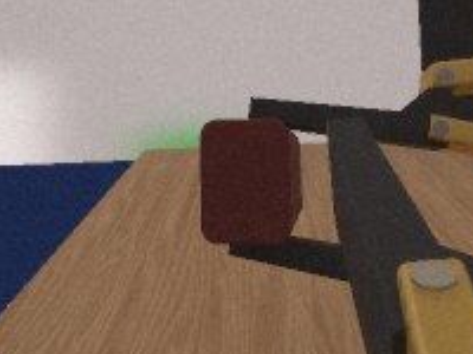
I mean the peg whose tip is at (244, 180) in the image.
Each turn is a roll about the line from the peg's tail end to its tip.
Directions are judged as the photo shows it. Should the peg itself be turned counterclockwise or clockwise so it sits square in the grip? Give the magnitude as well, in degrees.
10° clockwise
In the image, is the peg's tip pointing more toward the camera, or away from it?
Toward
